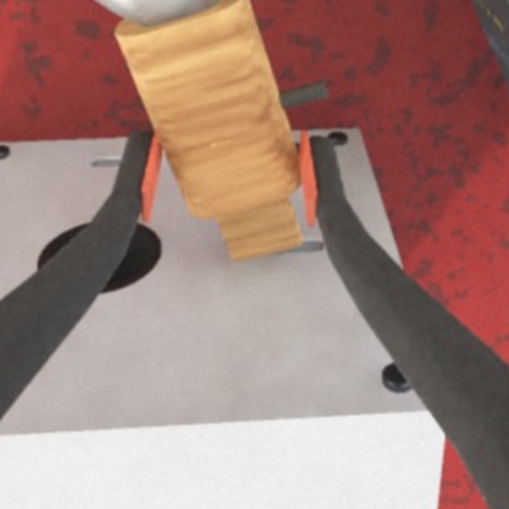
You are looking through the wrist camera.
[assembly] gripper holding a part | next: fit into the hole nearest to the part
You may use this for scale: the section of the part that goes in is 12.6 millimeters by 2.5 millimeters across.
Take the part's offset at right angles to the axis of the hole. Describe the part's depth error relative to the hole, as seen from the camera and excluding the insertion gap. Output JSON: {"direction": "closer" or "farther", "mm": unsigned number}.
{"direction": "closer", "mm": 4.0}
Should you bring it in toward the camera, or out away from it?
Out away from it
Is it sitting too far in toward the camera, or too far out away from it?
Too far in toward the camera
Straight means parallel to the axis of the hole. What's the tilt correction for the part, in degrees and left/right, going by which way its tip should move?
15° left
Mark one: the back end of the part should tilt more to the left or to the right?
right
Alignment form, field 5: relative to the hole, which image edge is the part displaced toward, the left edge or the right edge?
Left edge
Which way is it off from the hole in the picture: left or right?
Left
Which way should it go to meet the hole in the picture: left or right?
Right
